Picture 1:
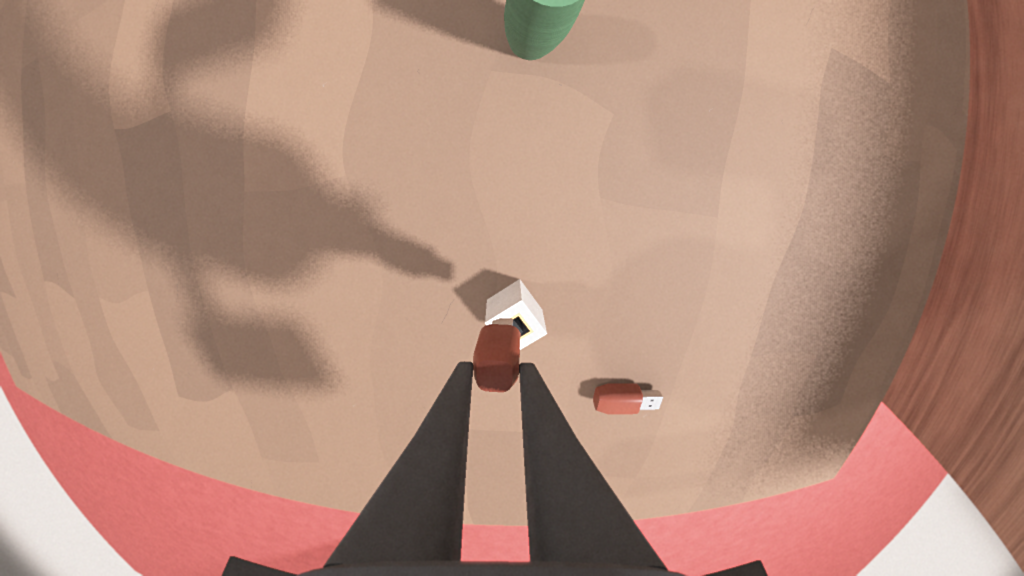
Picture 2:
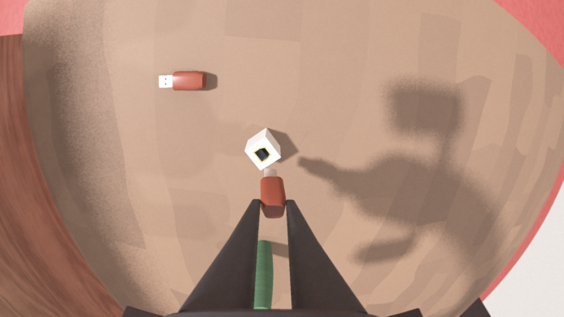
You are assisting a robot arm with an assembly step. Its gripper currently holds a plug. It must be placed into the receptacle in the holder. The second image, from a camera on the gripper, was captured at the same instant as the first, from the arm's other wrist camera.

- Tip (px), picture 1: (502, 328)
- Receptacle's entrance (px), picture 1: (516, 328)
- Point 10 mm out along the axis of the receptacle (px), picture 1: (517, 342)
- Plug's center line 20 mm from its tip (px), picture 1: (498, 353)
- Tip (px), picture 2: (270, 173)
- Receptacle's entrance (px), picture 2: (262, 154)
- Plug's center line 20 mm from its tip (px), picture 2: (272, 194)
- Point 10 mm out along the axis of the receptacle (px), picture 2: (261, 160)
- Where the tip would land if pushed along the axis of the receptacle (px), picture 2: (270, 164)
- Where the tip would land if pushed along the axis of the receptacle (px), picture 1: (502, 311)
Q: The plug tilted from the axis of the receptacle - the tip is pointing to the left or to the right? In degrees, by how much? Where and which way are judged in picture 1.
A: Right, 4°
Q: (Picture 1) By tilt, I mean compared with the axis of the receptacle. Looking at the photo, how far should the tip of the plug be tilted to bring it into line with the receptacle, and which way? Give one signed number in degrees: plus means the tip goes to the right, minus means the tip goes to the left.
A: -4°
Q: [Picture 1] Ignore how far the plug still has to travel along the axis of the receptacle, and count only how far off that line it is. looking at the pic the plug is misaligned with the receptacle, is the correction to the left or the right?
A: to the right
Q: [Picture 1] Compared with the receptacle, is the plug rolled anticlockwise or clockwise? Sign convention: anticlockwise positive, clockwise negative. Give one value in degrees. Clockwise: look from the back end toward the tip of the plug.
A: -36
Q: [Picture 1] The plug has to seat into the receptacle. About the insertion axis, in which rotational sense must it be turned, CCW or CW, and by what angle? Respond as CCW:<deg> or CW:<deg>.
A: CCW:36
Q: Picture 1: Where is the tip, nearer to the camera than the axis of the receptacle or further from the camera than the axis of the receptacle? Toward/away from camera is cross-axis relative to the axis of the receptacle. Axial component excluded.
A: Nearer
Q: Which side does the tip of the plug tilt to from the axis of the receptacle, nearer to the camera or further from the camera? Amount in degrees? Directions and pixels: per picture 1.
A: Further, 7°
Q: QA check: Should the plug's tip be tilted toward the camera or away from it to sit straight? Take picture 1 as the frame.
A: The tip should be tilted 7° toward the camera.
